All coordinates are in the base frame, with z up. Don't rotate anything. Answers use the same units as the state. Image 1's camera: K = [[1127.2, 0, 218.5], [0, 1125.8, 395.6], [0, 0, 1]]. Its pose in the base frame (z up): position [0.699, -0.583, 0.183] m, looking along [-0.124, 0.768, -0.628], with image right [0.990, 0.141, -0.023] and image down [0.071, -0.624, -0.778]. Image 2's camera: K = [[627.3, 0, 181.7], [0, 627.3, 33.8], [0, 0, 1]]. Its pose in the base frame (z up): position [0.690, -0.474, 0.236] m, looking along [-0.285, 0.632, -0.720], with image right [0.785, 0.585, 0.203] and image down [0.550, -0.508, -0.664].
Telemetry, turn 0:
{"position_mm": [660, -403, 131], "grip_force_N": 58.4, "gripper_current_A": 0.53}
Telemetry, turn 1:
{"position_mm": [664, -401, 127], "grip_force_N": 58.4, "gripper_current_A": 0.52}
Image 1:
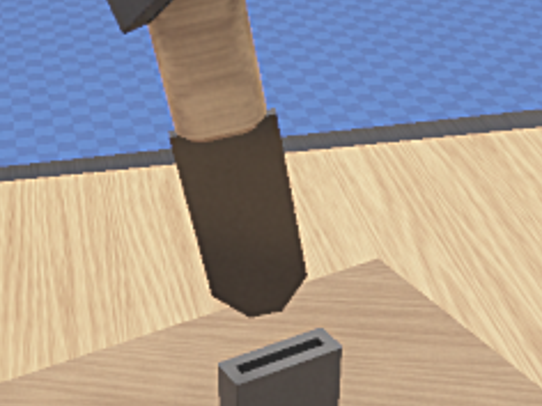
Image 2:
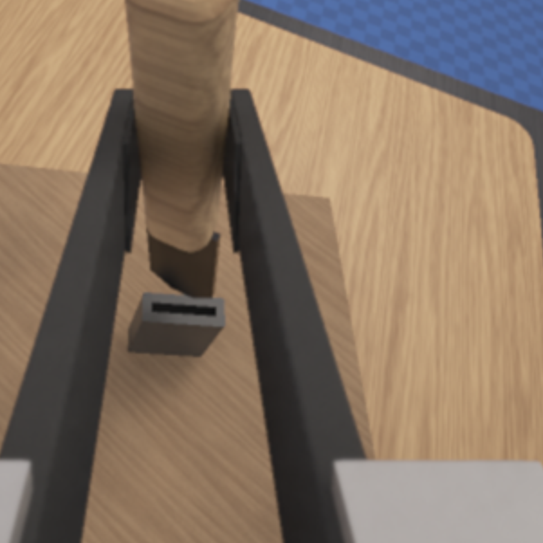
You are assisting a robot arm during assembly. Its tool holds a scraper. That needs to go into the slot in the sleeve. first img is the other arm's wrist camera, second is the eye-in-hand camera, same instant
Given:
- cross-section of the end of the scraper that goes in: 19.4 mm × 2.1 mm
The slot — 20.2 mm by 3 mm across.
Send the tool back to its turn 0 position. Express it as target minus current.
[-4, -2, 4]
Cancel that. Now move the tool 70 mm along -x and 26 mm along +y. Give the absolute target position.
[594, -375, 127]
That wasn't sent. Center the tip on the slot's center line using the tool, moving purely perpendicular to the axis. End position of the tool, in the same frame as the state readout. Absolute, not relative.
[667, -400, 127]
